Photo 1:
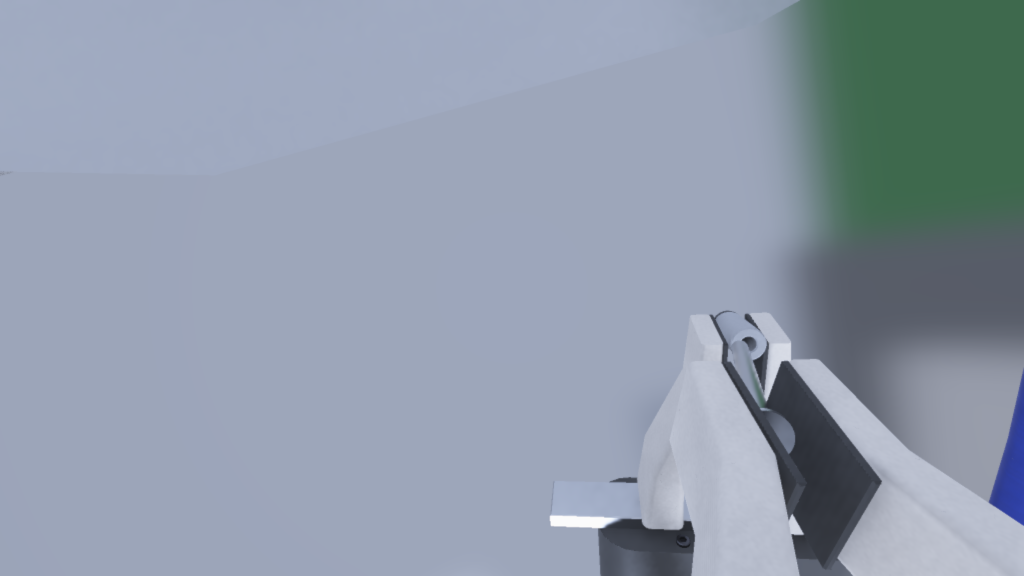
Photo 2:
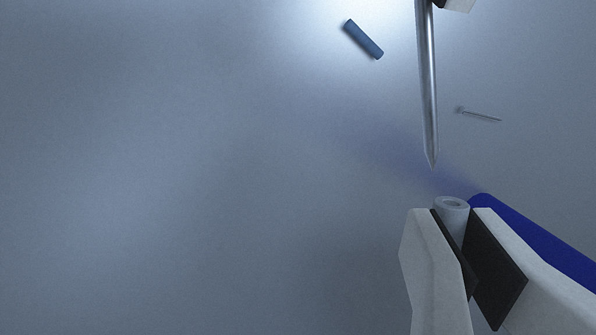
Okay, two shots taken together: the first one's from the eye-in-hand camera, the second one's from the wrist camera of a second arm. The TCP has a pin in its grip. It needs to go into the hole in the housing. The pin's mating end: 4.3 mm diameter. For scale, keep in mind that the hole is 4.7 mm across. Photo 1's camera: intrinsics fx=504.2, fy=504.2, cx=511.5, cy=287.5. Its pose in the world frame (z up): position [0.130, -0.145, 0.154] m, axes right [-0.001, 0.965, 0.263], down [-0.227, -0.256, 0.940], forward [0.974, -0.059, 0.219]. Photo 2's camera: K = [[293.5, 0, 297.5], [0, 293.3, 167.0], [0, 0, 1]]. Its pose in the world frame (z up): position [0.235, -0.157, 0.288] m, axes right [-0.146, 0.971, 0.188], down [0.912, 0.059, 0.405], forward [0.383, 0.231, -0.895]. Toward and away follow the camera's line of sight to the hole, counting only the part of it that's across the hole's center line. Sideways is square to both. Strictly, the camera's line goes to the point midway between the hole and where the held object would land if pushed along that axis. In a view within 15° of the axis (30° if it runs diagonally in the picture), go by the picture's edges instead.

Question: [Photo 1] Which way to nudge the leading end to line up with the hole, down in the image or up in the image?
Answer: down

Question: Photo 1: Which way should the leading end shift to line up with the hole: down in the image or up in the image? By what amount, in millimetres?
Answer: 3 mm down

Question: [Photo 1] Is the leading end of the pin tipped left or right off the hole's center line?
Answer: right

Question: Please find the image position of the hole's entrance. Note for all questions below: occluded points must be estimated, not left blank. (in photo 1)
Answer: [748, 344]

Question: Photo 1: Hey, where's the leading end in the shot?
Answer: [737, 341]

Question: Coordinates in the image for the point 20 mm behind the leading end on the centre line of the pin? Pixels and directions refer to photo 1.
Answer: [743, 363]

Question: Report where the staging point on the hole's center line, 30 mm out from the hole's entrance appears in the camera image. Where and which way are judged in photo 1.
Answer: [787, 379]

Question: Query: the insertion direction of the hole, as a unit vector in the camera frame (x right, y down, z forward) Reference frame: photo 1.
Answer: [0.15, -0.17, 0.97]

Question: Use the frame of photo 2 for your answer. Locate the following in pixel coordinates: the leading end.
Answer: [432, 170]

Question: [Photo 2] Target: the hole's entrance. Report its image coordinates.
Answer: [451, 202]

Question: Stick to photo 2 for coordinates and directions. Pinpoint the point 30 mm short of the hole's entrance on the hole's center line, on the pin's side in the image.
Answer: [470, 102]

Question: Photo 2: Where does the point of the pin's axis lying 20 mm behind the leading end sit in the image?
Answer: [429, 105]

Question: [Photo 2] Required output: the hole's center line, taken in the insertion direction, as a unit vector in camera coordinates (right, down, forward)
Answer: [0.00, 0.95, 0.32]

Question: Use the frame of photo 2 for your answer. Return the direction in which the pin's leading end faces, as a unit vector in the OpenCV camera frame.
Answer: [0.20, 0.93, 0.31]

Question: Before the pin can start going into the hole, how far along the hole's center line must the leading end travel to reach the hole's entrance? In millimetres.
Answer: 9 mm

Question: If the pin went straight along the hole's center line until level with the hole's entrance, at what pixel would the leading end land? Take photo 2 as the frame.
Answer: [428, 197]

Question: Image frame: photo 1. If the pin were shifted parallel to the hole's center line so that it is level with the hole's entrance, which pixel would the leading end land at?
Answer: [729, 333]
